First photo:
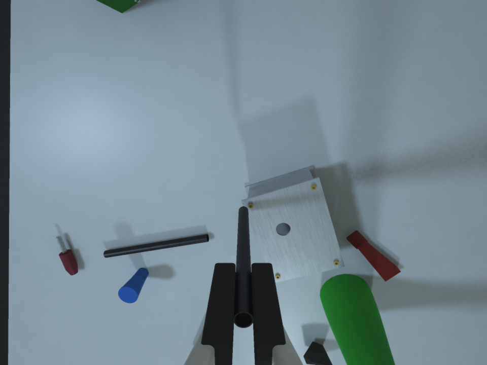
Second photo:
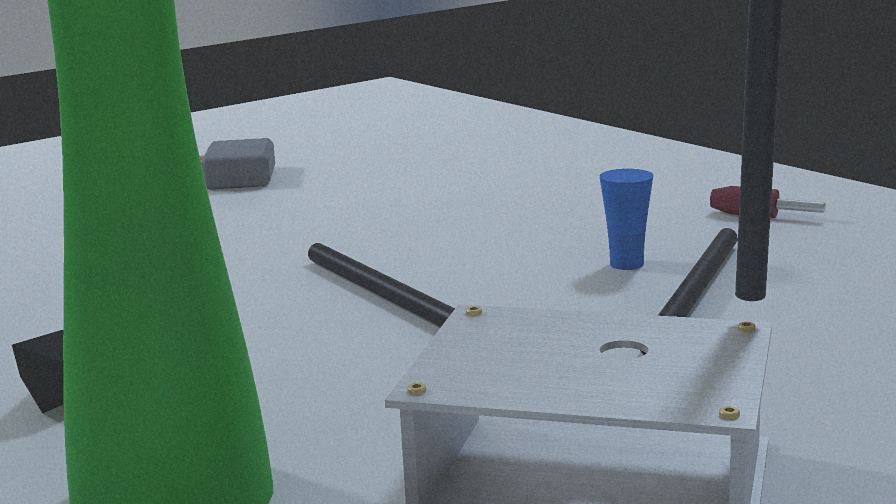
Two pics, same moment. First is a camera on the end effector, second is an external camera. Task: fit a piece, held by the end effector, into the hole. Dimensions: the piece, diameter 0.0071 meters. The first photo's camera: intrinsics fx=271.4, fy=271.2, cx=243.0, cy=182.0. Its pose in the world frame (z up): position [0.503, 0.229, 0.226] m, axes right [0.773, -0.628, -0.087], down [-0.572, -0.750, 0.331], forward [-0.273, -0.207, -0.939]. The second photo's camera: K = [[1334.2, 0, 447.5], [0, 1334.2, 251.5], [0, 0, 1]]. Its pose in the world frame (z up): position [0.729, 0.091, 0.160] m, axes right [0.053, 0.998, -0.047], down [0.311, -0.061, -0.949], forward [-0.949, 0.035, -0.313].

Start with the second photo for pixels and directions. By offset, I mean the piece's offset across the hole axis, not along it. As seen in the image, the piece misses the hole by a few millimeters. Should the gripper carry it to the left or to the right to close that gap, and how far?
To the left, 28.7 mm

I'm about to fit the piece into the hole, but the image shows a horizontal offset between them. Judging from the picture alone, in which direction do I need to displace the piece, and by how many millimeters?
Left, 28.7 mm.

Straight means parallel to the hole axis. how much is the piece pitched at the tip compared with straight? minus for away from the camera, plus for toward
-6.1°

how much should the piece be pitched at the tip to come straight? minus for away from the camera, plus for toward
+6.1°

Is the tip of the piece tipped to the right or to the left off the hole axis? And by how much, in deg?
left, 1.1°

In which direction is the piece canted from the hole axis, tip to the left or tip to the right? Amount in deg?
left, 1.1°

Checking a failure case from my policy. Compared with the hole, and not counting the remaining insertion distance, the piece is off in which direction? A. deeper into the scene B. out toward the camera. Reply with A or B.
A

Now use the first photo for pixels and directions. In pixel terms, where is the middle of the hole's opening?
x=283, y=229

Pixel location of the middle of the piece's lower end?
x=243, y=210

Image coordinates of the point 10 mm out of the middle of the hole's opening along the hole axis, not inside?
x=283, y=236

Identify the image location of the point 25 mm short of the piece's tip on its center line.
x=243, y=225

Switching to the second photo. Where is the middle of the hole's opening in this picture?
x=623, y=349

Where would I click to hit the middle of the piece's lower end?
x=750, y=294

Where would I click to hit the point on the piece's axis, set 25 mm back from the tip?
x=755, y=196

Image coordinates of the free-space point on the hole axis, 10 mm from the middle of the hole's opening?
x=623, y=308

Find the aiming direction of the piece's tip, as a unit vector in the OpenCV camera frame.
[0.05, 0.91, 0.41]

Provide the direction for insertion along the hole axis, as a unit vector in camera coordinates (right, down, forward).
[0.05, 0.95, 0.31]

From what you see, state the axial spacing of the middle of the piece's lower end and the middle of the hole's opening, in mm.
6.8 mm

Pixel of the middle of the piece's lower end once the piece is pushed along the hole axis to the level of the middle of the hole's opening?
x=749, y=321

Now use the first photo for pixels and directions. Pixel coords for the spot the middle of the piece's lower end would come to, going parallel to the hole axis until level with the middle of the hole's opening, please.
x=244, y=207

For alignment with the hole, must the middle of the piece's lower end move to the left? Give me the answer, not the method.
no
